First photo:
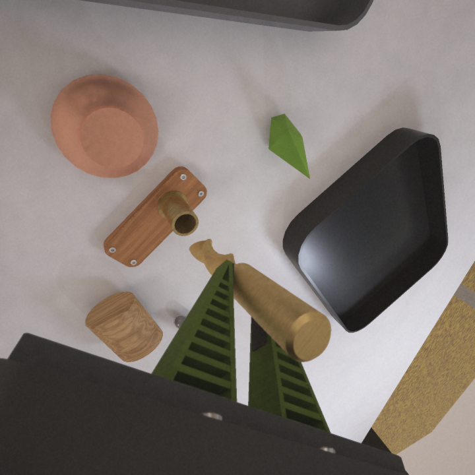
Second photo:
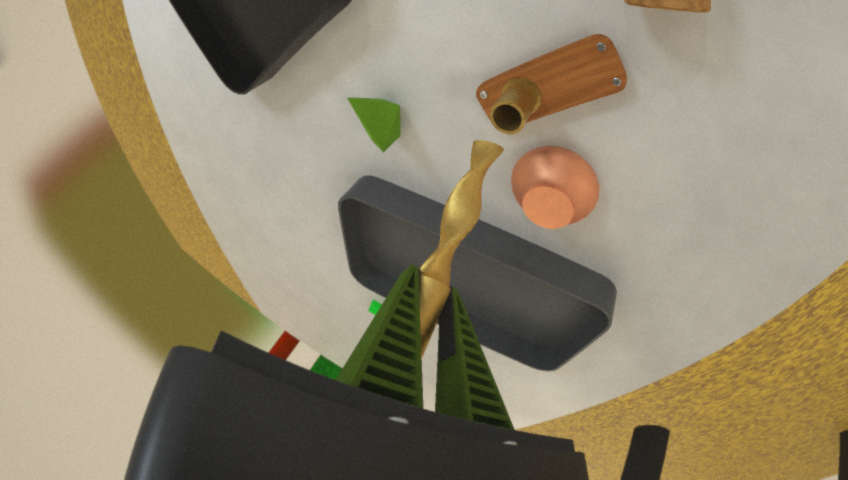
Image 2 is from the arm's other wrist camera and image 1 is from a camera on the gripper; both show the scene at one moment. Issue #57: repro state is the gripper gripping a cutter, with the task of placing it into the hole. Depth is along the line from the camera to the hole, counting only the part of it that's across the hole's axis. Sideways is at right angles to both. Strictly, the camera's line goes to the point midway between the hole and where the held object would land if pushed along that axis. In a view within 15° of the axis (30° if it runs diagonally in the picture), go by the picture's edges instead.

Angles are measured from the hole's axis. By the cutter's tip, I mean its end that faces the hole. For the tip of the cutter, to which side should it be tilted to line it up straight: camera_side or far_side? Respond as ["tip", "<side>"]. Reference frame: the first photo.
["tip", "camera_side"]
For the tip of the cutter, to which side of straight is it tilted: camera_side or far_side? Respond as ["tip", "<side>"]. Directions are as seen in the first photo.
["tip", "far_side"]
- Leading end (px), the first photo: (200, 246)
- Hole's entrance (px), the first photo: (185, 224)
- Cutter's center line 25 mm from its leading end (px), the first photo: (214, 257)
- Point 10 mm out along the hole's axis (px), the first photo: (190, 231)
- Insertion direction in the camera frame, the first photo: [-0.43, -0.49, 0.75]
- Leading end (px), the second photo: (488, 145)
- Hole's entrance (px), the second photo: (507, 118)
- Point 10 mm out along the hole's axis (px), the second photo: (500, 127)
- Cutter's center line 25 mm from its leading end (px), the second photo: (467, 198)
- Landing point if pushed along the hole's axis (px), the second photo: (507, 118)
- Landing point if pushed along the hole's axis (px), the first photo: (185, 224)
